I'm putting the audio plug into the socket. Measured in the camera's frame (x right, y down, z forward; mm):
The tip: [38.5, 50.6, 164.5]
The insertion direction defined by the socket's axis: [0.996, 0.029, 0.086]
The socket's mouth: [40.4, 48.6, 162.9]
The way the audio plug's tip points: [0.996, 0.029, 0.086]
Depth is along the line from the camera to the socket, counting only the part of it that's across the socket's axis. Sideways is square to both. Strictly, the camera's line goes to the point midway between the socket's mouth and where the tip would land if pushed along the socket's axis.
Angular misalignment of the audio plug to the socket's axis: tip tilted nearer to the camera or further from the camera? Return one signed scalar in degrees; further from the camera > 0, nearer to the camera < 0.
0
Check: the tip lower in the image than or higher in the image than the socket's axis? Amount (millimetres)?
1.5 mm lower
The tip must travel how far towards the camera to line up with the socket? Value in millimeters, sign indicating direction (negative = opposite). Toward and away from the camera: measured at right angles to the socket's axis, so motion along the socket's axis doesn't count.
2.3
